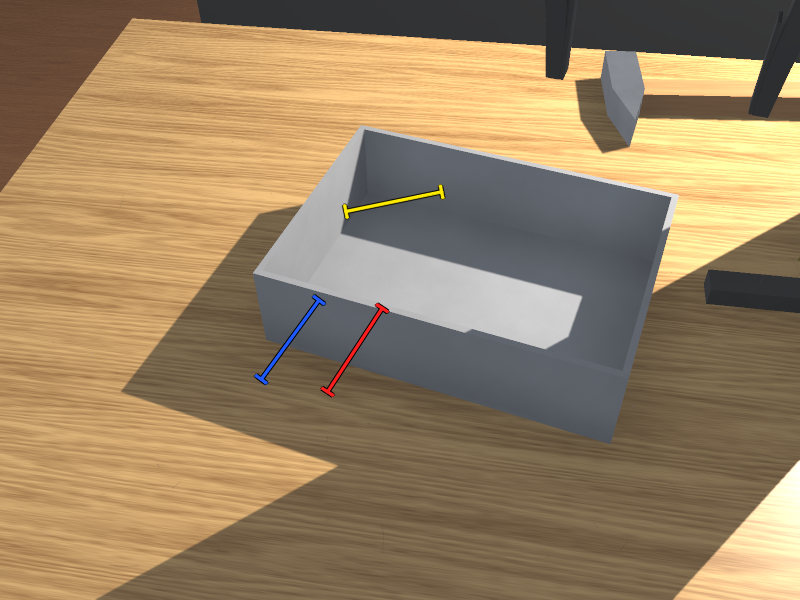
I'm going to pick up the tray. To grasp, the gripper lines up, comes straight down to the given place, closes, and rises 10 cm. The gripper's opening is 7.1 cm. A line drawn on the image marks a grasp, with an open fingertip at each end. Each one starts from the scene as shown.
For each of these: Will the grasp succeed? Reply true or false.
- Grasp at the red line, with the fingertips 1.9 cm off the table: true
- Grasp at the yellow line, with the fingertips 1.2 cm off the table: false
